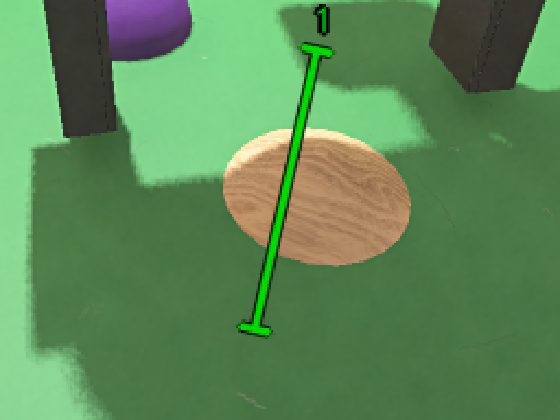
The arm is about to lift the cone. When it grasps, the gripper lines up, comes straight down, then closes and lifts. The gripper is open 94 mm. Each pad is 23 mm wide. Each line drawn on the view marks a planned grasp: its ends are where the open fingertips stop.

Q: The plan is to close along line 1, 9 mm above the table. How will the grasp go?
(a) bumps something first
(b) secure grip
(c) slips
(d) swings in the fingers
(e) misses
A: c
